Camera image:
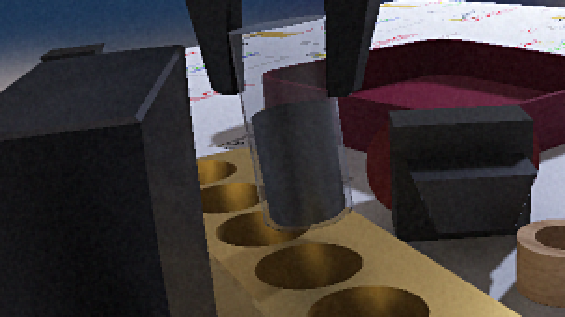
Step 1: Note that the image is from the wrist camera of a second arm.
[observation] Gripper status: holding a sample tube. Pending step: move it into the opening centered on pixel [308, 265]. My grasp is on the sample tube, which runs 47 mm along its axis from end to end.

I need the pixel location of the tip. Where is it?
(309, 216)
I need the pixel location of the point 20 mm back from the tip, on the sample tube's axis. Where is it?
(295, 138)
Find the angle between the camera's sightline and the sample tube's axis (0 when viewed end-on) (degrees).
71
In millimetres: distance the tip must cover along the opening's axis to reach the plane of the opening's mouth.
5.9 mm
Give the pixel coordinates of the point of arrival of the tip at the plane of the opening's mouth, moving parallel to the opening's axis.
(311, 239)
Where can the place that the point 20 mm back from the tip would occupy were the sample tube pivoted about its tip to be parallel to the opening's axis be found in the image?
(303, 138)
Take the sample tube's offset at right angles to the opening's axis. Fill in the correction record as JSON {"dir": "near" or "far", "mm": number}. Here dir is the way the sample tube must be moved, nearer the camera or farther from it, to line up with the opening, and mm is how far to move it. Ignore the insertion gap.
{"dir": "near", "mm": 15.3}
